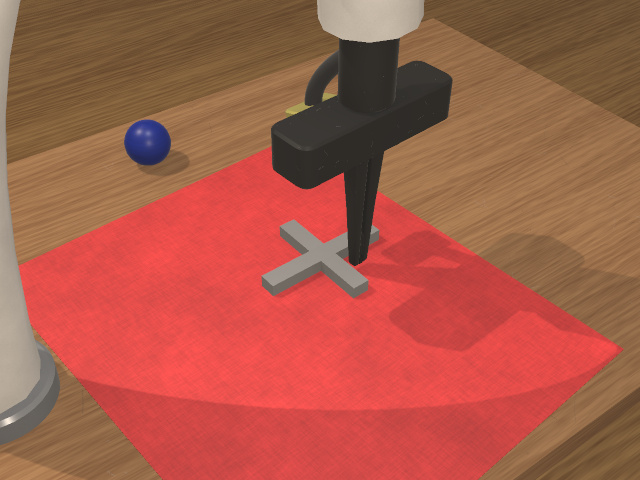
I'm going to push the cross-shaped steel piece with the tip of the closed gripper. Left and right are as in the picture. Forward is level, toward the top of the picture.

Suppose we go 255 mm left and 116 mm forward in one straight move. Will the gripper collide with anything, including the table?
Yes.
